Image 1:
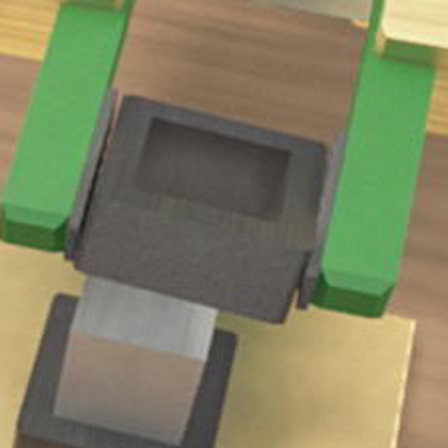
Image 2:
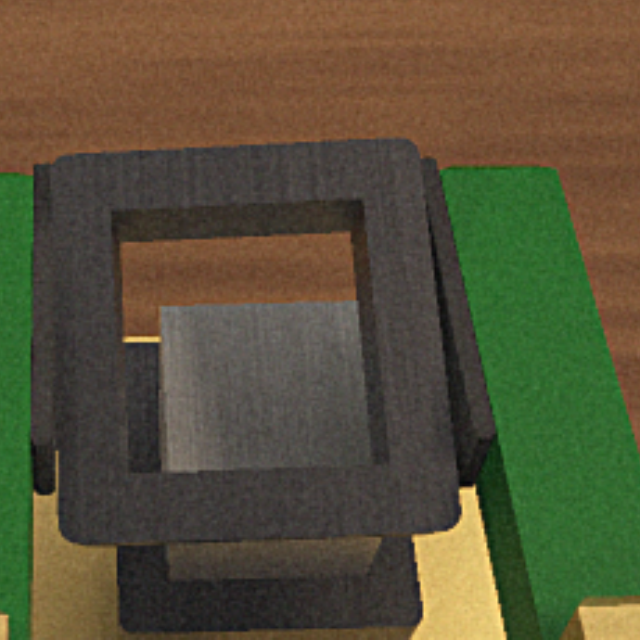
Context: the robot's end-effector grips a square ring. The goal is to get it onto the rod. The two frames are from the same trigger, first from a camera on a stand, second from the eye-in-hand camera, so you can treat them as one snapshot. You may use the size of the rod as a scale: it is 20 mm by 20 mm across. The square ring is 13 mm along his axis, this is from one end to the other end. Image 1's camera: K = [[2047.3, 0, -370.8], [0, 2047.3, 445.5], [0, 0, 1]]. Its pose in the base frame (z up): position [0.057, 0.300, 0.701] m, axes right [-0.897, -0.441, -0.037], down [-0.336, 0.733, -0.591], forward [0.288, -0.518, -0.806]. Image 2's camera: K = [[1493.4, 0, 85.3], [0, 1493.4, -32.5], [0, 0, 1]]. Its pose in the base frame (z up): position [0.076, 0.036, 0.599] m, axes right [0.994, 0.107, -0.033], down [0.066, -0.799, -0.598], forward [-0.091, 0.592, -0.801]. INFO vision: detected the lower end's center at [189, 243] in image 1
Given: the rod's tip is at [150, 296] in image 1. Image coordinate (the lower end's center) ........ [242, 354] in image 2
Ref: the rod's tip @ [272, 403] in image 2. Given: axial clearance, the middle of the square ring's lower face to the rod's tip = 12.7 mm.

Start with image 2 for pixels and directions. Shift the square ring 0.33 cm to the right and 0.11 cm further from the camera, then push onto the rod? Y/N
No. Swing the square ring's top 15 deg further from the camera, pivoting on its lower end. Then make that move, and slide it straight on.
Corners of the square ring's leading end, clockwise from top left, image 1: [102, 165], [301, 216], [284, 328], [70, 271]
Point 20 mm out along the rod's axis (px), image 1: [173, 205]
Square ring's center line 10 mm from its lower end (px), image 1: [208, 186]
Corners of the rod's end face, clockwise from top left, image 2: [160, 306], [366, 300], [394, 509], [170, 515]
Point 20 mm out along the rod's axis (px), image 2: [288, 315]
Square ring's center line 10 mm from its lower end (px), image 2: [244, 337]
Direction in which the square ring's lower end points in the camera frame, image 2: [0.08, 0.38, 0.92]
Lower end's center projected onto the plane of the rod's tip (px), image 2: [235, 407]
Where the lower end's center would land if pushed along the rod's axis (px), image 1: [173, 299]
